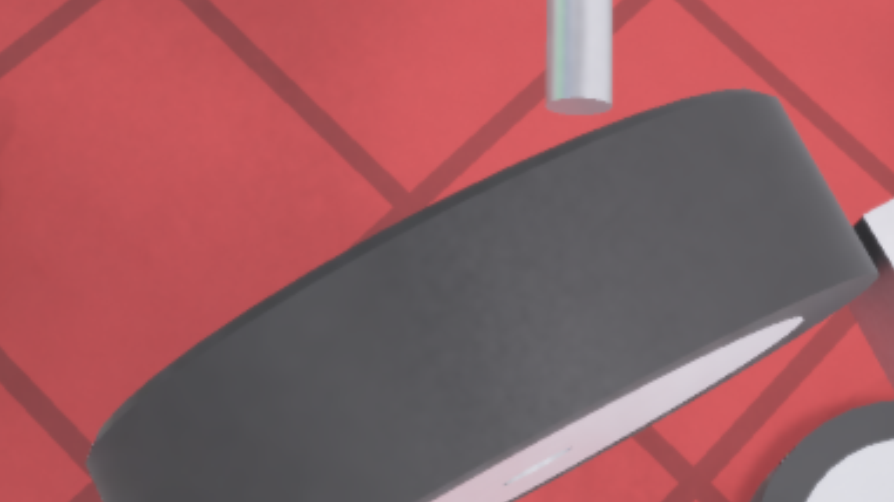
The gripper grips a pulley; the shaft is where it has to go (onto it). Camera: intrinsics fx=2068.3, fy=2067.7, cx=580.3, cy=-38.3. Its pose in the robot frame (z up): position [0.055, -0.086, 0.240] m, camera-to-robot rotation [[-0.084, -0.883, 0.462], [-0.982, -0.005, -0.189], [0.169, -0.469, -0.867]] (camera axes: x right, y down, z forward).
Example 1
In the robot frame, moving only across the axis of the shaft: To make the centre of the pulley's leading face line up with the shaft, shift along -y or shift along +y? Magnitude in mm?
-y, 8.5 mm

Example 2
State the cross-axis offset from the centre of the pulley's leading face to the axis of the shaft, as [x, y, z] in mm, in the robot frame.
[-0.8, -8.5, 1.3]

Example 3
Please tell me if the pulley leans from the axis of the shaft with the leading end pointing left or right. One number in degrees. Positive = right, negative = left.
-29

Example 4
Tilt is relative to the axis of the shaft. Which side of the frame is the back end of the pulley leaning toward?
Right

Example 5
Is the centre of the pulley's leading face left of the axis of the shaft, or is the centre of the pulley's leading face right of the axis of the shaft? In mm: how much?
Left, 8.6 mm

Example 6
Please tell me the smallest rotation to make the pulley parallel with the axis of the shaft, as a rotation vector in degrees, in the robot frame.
[4, -3, -28]

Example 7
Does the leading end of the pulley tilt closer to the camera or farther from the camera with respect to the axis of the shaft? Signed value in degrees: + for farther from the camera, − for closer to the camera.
-1
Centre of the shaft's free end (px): [578, 106]
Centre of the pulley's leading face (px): [440, 278]
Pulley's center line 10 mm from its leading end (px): [514, 421]
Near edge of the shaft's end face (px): [580, 97]
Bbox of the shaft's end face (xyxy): [545, 97, 612, 115]
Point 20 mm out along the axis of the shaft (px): [576, 420]
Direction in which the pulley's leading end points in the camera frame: [-0.47, -0.84, 0.26]
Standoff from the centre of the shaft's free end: 11.3 mm
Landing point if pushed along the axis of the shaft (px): [445, 104]
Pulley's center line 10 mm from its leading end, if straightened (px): [436, 440]
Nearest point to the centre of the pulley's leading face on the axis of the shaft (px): [577, 280]
